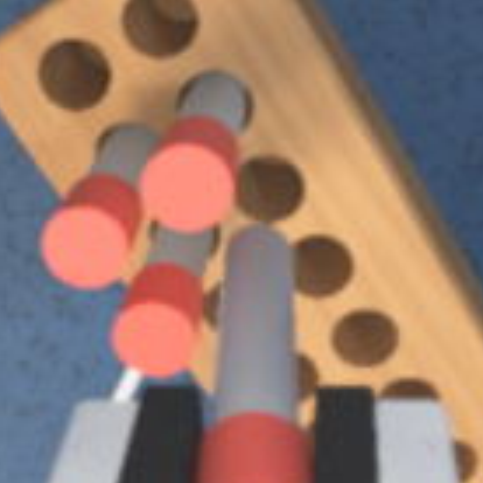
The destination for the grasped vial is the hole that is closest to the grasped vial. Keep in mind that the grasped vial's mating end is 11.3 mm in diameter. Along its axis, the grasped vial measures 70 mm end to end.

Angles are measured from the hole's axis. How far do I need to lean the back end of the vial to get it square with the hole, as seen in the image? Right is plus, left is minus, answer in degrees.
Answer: -2.8°
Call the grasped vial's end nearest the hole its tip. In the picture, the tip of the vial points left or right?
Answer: left
